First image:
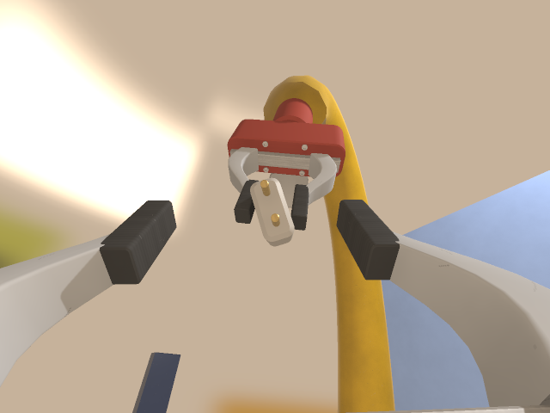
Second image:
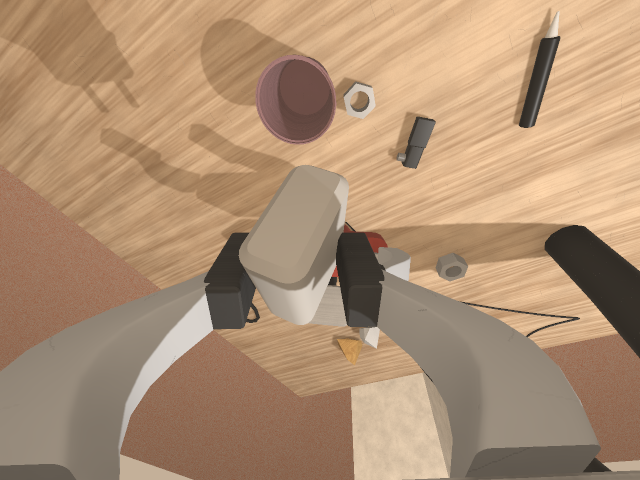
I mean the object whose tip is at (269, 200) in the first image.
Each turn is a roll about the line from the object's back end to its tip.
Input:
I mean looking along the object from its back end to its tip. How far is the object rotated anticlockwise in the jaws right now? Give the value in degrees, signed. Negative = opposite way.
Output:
-25
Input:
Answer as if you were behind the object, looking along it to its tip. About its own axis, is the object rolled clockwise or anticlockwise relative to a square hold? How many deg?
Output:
Clockwise, 25°
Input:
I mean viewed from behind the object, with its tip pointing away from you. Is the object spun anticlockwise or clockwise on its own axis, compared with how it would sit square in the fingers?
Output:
Clockwise
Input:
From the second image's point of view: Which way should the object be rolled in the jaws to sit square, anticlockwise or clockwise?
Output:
Anticlockwise
